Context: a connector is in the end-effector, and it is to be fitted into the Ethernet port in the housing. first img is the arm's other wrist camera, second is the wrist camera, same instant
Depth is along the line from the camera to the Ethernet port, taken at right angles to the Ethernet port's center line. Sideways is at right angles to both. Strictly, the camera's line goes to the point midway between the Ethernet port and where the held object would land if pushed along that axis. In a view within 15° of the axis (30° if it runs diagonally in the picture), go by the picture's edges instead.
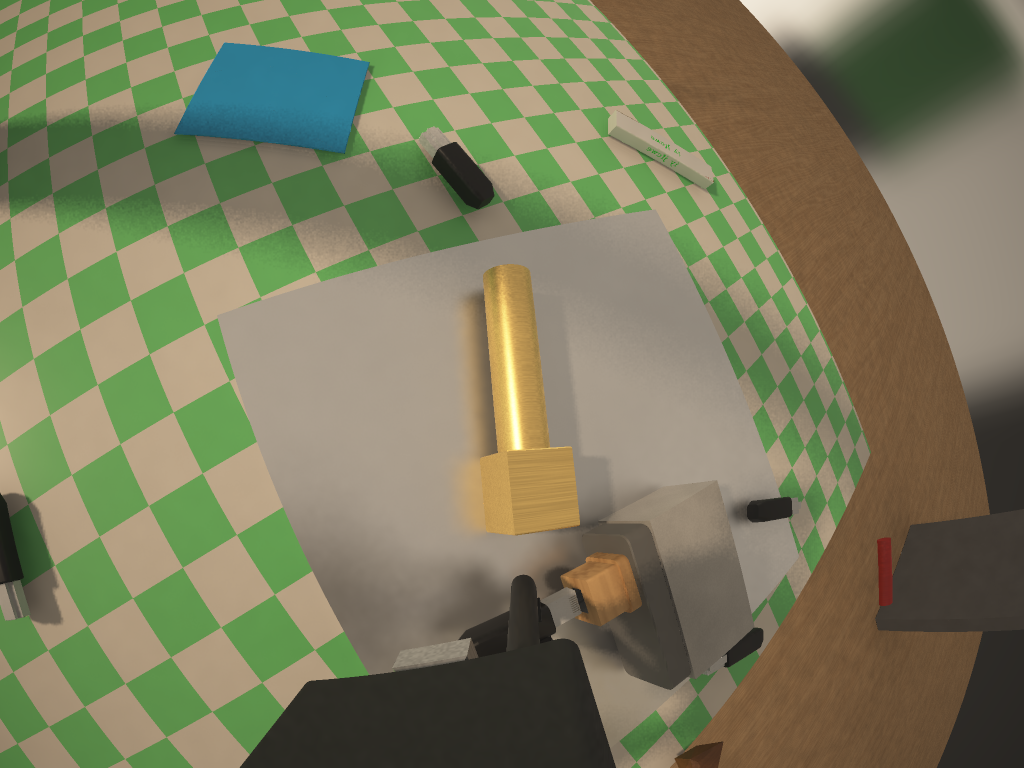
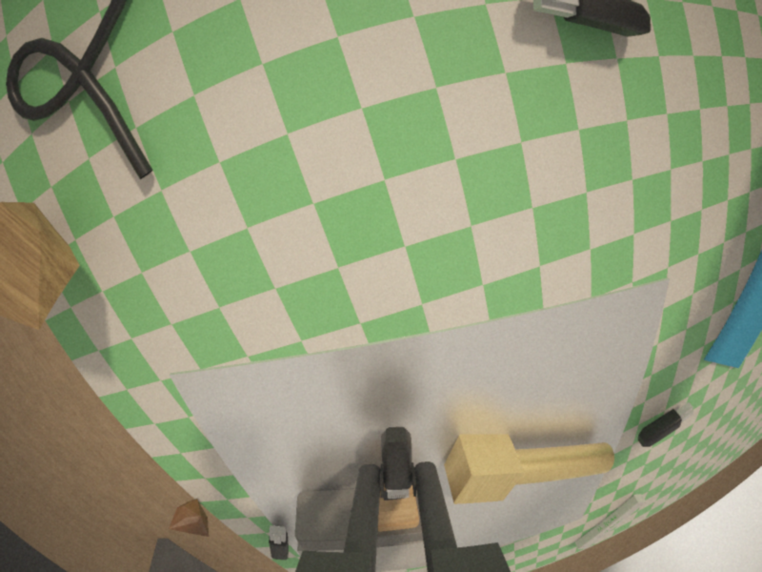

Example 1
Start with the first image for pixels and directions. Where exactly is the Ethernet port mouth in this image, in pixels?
(580, 600)

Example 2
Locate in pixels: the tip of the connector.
(574, 600)

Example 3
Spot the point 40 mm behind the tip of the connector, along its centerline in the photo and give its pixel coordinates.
(491, 641)

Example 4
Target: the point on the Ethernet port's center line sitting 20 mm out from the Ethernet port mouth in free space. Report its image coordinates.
(541, 621)

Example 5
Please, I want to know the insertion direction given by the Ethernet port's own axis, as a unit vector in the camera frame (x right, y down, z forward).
[0.85, -0.23, 0.47]

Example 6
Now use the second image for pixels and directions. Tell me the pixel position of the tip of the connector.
(398, 493)

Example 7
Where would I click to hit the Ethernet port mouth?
(393, 494)

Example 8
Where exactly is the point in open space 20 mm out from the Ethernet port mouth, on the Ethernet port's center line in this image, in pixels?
(392, 475)

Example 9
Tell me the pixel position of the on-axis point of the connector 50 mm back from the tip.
(396, 438)

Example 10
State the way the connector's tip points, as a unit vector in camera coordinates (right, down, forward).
[0.05, 0.89, 0.45]

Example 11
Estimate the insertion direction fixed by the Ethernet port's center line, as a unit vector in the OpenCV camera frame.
[0.05, 0.89, 0.45]

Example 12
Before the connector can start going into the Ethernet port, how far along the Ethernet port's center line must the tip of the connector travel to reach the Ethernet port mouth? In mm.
3.6 mm

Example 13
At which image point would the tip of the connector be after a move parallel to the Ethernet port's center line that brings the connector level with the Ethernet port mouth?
(398, 496)

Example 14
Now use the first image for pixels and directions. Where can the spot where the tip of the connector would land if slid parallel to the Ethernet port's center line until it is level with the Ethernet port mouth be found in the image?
(580, 596)

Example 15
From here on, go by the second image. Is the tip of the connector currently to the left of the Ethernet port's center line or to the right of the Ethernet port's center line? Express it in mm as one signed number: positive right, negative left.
2.6

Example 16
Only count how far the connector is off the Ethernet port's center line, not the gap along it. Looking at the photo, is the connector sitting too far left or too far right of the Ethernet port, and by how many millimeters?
Too far right, 2.6 mm

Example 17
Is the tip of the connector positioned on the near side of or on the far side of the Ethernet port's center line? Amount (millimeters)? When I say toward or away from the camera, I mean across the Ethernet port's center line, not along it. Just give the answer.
Near side, 1.7 mm

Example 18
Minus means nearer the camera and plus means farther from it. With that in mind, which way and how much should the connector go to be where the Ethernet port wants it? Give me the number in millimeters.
+1.7 mm

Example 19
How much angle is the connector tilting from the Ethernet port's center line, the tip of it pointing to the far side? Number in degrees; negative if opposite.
-1

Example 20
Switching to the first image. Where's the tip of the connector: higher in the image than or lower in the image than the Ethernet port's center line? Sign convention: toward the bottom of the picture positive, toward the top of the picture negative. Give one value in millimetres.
-1.5

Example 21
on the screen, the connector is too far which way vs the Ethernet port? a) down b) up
b

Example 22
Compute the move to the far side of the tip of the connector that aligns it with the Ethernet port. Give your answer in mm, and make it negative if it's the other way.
2.7

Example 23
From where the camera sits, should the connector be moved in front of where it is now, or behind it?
behind

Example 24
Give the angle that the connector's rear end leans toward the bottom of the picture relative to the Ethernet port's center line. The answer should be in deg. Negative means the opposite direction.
0
